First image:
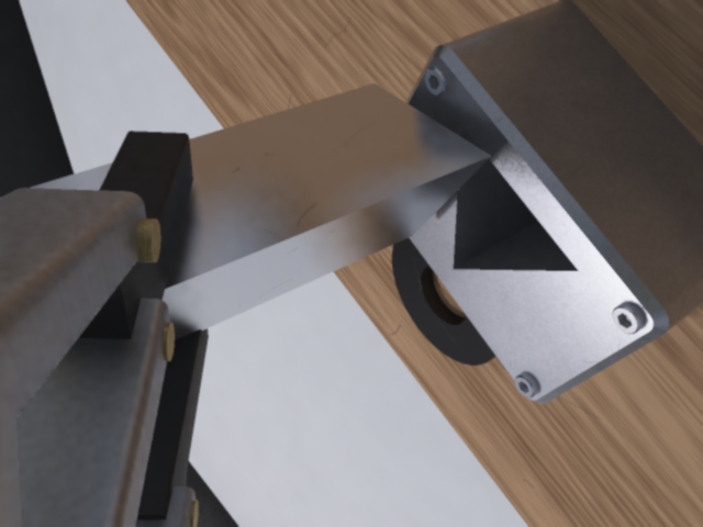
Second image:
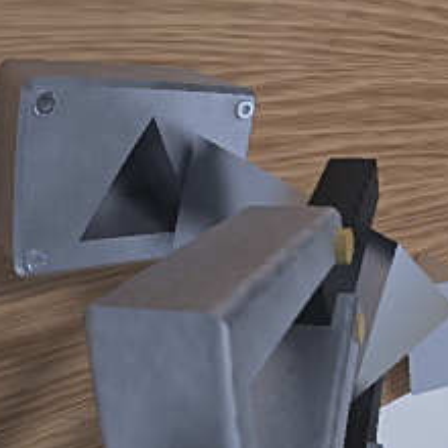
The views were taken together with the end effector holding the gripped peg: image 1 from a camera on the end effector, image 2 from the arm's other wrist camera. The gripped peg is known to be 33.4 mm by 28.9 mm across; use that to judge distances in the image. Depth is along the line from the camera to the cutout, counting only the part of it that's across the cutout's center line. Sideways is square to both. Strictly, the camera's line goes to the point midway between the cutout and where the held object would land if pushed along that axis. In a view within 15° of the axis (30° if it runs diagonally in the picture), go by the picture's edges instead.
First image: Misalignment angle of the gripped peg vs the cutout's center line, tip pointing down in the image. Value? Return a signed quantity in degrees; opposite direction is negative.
+3
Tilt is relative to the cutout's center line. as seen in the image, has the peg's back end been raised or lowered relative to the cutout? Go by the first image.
it's been raised.
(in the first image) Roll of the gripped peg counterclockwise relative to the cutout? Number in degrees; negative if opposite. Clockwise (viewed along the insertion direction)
+25
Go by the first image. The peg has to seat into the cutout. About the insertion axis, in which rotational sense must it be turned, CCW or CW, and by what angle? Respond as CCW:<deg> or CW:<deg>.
CW:25
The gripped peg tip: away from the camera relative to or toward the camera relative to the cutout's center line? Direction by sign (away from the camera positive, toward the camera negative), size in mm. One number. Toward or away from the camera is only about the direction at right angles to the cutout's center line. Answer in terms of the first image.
+5.5
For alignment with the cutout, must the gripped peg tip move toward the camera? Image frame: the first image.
Yes
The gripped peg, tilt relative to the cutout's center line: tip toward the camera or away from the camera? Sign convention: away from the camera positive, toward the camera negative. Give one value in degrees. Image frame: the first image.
+2
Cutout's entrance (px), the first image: x=493, y=222
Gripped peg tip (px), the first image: x=423, y=159
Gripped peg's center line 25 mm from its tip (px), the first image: x=321, y=199
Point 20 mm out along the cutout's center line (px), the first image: x=418, y=264
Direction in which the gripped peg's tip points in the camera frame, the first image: [0.79, -0.36, 0.50]
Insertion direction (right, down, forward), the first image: [0.78, -0.41, 0.47]
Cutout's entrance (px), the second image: x=144, y=196
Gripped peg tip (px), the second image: x=212, y=198
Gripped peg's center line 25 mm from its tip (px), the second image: x=266, y=233
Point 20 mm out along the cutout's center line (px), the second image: x=178, y=222
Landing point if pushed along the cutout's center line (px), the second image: x=204, y=193
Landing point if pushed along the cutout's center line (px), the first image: x=439, y=152
